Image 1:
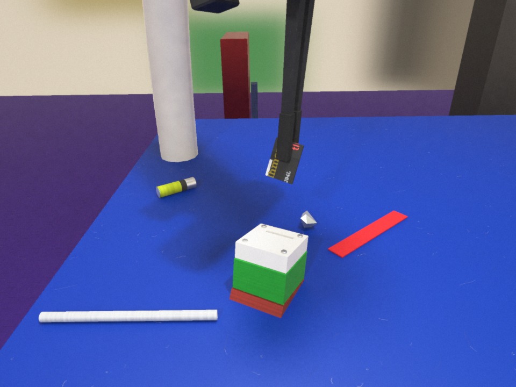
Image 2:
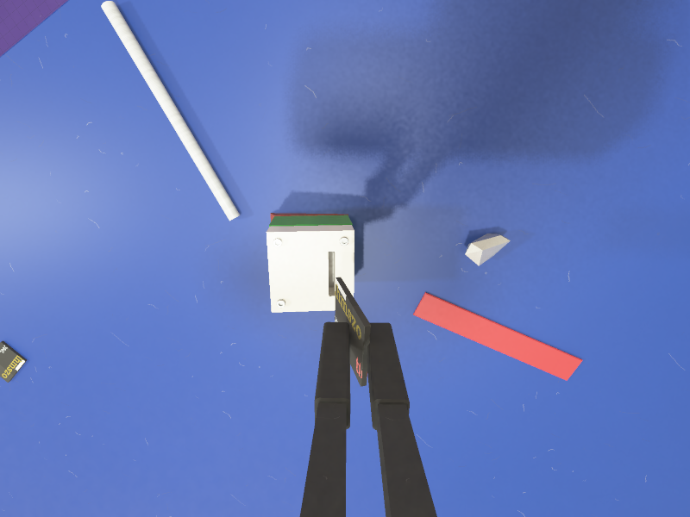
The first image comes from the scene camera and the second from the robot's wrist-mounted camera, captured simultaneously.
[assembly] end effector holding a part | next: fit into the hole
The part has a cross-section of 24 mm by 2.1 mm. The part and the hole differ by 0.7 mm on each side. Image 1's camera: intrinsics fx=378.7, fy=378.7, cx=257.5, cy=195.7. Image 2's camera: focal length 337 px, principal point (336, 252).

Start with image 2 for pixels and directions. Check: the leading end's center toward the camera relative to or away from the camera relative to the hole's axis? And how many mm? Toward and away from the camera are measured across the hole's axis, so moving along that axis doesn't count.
5.1 mm toward
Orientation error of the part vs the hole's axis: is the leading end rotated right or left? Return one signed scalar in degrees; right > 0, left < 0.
-11
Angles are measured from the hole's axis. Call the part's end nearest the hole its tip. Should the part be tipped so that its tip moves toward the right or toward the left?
Its tip should move toward the right.
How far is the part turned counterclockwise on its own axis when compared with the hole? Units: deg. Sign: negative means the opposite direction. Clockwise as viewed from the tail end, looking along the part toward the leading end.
0
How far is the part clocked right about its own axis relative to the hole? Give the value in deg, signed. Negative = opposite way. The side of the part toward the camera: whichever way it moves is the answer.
0
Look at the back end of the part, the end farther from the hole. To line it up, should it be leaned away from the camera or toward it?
Toward it
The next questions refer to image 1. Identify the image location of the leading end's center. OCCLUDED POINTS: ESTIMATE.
(278, 179)
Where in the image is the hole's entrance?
(279, 234)
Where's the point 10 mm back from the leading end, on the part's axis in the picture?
(282, 167)
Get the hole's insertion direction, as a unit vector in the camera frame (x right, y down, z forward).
[-0.06, 0.94, 0.33]
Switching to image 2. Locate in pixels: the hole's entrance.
(331, 274)
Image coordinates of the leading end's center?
(337, 303)
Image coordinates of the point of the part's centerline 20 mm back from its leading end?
(353, 334)
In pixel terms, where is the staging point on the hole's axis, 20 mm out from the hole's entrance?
(333, 288)
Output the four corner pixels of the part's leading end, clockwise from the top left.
(335, 277), (340, 276), (339, 328), (334, 329)
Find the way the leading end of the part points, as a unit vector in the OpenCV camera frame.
[-0.27, -0.39, 0.88]
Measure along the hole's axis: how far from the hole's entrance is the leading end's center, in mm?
47.6 mm
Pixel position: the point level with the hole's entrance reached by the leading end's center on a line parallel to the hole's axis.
(331, 265)
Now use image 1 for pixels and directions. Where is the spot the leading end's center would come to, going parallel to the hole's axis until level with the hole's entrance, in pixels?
(274, 233)
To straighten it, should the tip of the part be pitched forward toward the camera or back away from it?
The tip should be pitched back away from the camera.
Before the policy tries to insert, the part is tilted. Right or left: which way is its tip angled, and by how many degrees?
Left, 11 degrees
